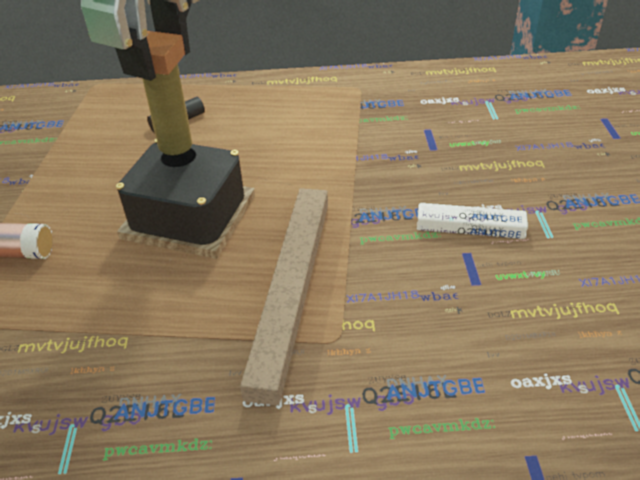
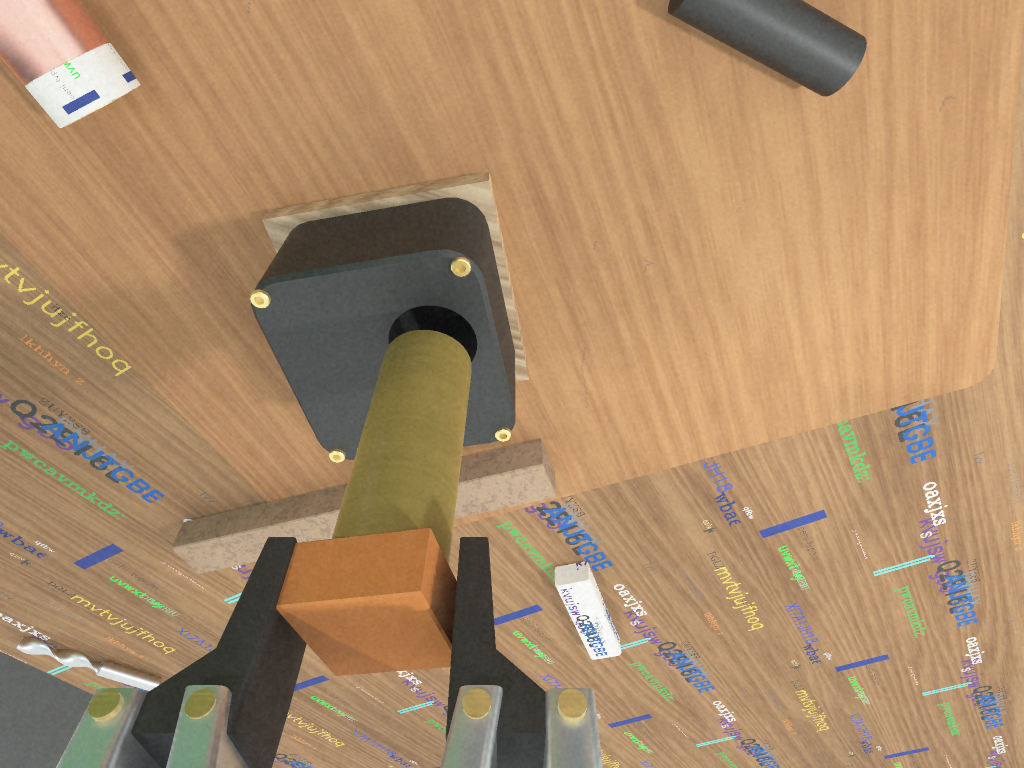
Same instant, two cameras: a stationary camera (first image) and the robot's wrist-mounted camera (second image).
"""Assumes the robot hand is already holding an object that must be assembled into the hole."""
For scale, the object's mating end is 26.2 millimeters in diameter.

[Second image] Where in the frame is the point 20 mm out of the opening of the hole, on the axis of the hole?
(426, 383)

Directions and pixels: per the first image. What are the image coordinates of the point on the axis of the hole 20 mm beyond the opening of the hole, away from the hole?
(173, 135)

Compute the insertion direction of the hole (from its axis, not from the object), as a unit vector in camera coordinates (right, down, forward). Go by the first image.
[0.03, 0.73, 0.68]

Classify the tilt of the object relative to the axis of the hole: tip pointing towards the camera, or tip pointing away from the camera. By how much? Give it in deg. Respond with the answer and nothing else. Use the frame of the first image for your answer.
Away, 3°

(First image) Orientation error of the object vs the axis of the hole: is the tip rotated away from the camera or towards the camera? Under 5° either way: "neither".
neither

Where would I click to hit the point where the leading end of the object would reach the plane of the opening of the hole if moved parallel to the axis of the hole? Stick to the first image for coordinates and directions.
(178, 156)

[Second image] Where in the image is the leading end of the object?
(428, 365)

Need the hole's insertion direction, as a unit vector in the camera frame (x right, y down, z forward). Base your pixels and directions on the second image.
[0.00, -0.63, 0.78]

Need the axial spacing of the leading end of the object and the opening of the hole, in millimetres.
11.7 mm

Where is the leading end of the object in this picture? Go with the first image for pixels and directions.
(175, 144)

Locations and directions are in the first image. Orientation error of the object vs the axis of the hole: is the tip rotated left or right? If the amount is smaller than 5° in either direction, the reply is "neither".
neither

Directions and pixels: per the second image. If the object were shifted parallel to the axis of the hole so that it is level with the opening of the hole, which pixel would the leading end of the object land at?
(431, 342)

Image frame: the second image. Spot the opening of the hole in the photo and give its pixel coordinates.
(432, 343)

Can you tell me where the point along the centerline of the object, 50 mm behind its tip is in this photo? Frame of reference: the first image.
(163, 87)

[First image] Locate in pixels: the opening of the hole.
(178, 156)

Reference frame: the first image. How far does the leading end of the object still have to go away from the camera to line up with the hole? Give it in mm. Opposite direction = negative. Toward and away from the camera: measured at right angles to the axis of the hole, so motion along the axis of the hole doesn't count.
0.1

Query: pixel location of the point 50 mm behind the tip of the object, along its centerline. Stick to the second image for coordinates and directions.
(401, 497)

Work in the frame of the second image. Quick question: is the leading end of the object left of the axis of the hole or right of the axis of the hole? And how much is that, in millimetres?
Left, 0.3 mm
